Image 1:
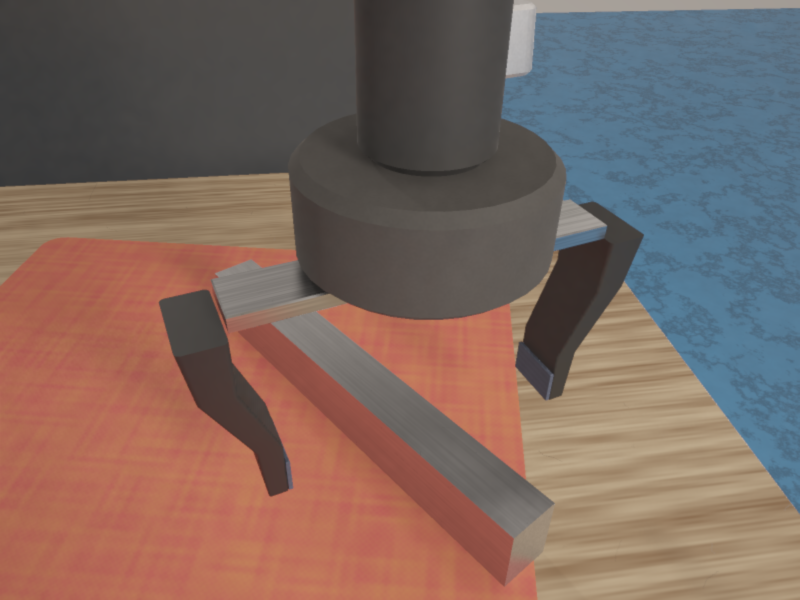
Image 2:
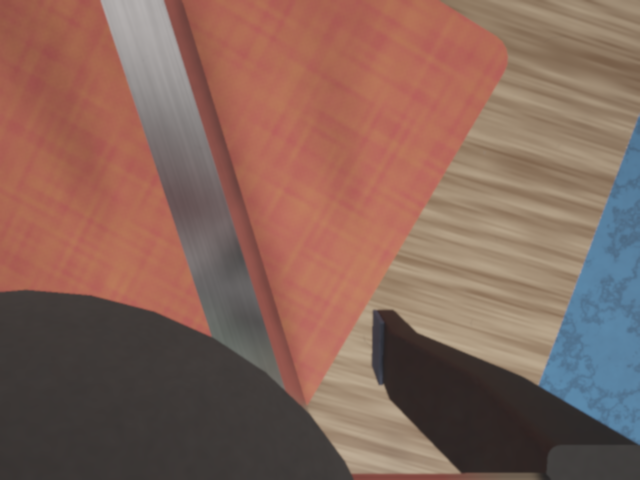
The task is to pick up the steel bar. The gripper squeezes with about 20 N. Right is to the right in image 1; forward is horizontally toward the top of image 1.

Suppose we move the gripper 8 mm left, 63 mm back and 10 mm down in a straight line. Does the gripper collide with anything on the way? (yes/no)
yes
